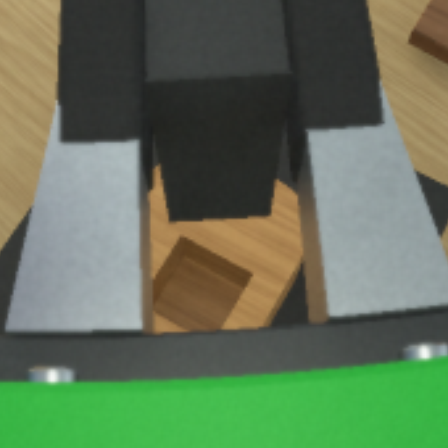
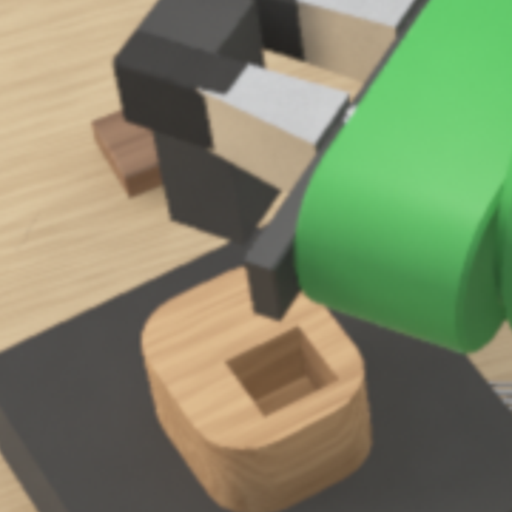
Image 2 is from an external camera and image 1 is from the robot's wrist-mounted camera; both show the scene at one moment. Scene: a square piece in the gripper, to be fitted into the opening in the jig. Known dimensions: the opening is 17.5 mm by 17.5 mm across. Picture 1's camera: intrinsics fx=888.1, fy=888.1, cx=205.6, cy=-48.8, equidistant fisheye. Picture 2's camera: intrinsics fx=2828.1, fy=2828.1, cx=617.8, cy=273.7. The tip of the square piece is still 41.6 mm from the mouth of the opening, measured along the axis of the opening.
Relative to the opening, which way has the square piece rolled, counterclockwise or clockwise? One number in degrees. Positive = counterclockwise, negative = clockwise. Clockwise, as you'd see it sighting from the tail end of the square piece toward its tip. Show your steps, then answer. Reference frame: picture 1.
Across its tip, its midline runs from x=167, y=176 to x=266, y=170
Matched to the opening, that would run from x=174, y=151 to x=260, y=196
So it's rolled about 33° counterclockwise
Answer: +33

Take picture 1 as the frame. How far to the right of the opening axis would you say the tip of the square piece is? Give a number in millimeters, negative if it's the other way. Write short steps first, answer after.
Tip at x=216, y=173, opening at x=196, y=288
Gap along the axis ≈ 41.6 mm
Pushed straight in, it lands at x=218, y=243
Its miss has a component of 22.0 px right
Scale that way ≈ 4.82 px/mm
Offset = 22.0 / 4.82 = 4.6 mm
Answer: +4.6

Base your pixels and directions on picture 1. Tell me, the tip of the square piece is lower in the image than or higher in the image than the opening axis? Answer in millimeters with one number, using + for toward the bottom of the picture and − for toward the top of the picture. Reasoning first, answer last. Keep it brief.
Tip at x=216, y=173, opening at x=196, y=288
Gap along the axis ≈ 41.6 mm
Pushed straight in, it lands at x=218, y=243
Its miss has a component of 45.5 px toward the top of the picture
Scale that way ≈ 4.56 px/mm
Offset = 45.5 / 4.56 = 10.0 mm
Answer: -10.0

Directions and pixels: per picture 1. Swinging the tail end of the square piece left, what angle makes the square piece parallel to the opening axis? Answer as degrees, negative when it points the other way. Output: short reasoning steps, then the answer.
Tip at x=216, y=173
50 mm back along its center line: x=214, y=22
If it were straight, that would be at x=214, y=22
The difference has a component of 0.0 px right
At about 8.47 px/mm, that's 0.0 / 8.47 = 0.0 mm
Its tail end leans asin(0.0 / 50) = 0° that way
Answer: 0
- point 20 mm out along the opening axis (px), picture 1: x=193, y=264
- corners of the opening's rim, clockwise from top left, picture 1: x=181, y=234, x=253, y=273, x=211, y=344, x=137, y=303
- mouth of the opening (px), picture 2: x=281, y=370
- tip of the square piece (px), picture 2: x=227, y=205
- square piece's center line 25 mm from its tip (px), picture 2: x=212, y=117
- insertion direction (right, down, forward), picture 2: [0.01, 0.65, 0.76]
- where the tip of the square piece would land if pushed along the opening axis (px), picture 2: x=251, y=338

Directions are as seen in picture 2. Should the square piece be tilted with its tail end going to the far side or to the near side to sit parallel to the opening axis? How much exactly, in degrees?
0°

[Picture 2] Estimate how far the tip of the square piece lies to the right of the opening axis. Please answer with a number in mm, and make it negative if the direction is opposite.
-4.9
